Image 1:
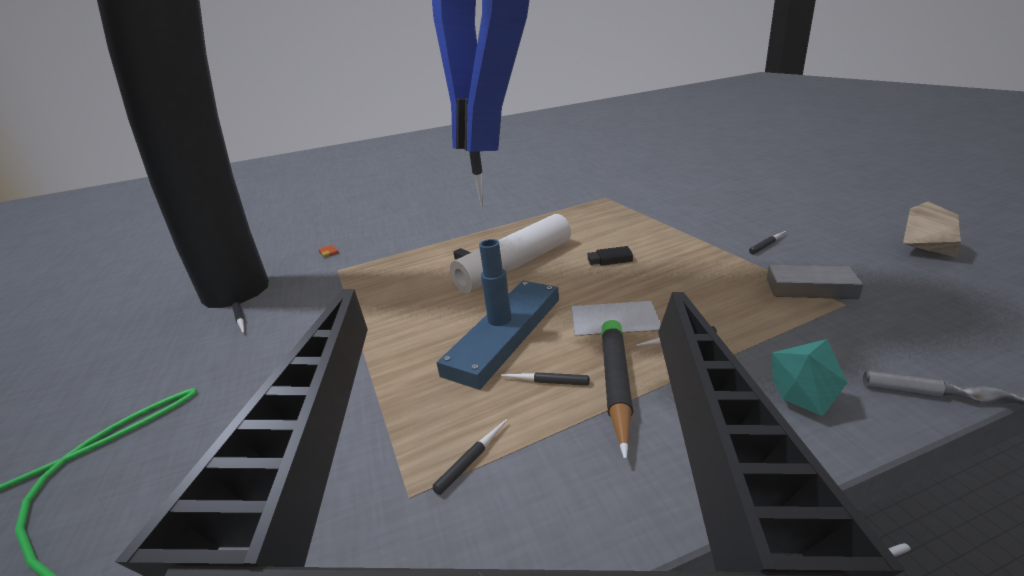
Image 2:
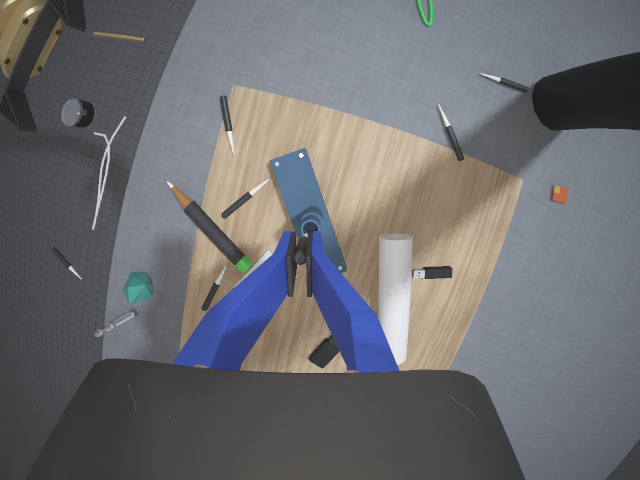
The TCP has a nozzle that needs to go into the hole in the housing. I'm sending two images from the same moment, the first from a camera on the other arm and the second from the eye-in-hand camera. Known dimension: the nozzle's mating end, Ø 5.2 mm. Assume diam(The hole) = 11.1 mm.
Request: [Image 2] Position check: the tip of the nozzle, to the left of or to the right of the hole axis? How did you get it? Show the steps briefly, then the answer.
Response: Tip at (306, 233), hole at (310, 229)
Gap along the axis ≈ 27.4 mm
Pushed straight in, it lands at (308, 225)
Its miss has a component of 2.5 px to the left
Scale that way ≈ 1.38 px/mm
Offset = 2.5 / 1.38 = 1.8 mm
So: left
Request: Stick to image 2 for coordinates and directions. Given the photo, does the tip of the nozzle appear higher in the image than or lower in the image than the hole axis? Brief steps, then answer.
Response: Tip at (306, 233), hole at (310, 229)
Gap along the axis ≈ 27.4 mm
Pushed straight in, it lands at (308, 225)
Its miss has a component of 3.4 px toward the top of the picture
Scale that way ≈ 1.36 px/mm
Offset = 3.4 / 1.36 = 2.5 mm
So: higher
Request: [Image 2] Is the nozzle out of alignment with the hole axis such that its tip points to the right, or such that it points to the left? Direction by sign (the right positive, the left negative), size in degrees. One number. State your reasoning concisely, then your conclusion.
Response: Tip at (306, 233)
50 mm back along its center line: (301, 253)
If it were straight, that would be at (301, 253)
The difference has a component of 0.0 px to the left
At about 2.01 px/mm, that's 0.0 / 2.01 = 0.0 mm
Its rear end leans asin(0.0 / 50) = 0° that way
So: 0
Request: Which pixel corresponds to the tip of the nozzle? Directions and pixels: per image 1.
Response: (482, 207)
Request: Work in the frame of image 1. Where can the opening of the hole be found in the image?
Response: (489, 243)
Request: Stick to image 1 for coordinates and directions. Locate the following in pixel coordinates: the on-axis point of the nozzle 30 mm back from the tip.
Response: (476, 162)
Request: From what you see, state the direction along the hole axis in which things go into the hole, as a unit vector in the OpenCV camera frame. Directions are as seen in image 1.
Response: [0.10, 0.87, 0.48]
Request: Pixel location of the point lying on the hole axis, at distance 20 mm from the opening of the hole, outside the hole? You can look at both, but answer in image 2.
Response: (309, 235)
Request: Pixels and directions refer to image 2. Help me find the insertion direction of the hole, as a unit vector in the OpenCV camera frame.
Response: [0.00, -0.22, 0.97]
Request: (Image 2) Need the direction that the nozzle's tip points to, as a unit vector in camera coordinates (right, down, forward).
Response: [0.00, -0.22, 0.97]
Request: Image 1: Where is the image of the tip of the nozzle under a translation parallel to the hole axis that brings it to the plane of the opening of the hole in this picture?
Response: (487, 245)
